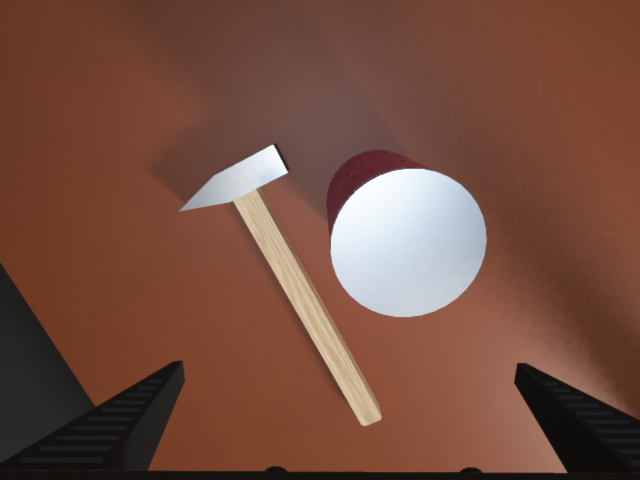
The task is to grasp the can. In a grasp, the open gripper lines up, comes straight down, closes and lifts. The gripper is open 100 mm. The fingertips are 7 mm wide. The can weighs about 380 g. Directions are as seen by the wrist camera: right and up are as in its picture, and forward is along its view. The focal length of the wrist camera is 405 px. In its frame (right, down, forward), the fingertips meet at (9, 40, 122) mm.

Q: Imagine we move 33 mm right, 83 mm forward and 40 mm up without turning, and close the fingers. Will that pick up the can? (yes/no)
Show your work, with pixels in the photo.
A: Open fingertips: (304, 238) and (501, 240)
Their height above the table: 97 mm
Way in: clear.
The fingers overlap it by 13 mm from their tips.
Width at the pads: 73 mm
Once gripped, the pads press on it head-on.
Weight: about 380 g
Center of mass: (389, 219), 2 mm horizontally from the middle of where it's gripped
The pads can hold that.
Answer: yes

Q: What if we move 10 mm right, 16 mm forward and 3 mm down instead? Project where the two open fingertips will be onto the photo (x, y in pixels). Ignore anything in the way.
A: (228, 363) and (522, 365)

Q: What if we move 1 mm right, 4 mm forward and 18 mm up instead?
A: (192, 307) and (512, 310)

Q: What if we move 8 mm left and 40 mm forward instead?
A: (197, 338) and (447, 340)
